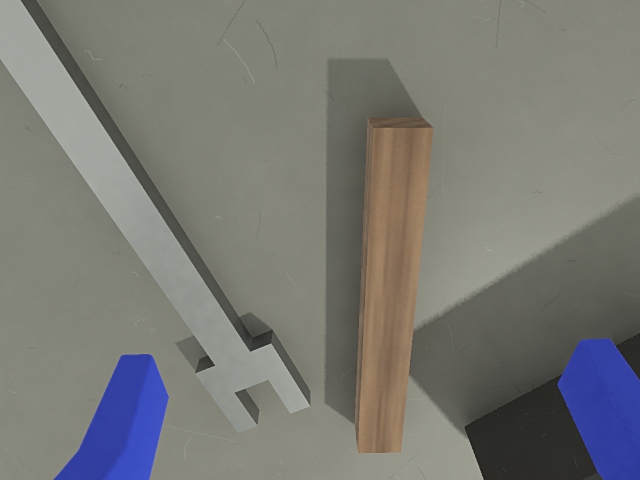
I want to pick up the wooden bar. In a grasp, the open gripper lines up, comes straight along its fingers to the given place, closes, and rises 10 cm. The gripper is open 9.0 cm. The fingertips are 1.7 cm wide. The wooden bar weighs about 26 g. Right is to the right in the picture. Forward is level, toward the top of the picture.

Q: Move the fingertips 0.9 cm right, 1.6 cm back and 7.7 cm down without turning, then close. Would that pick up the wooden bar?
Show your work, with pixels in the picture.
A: Open fingertips: [247, 271] and [485, 263]
Their height above the table: 0.7 cm
Way in: clear.
The fingers overlap it by 1.2 cm from their tips.
Width at the pads: 1.9 cm
Once gripped, the pads press on it head-on.
Weight: about 26 g
Center of mass: [386, 305]
The pads can hold that.
Answer: Yes.
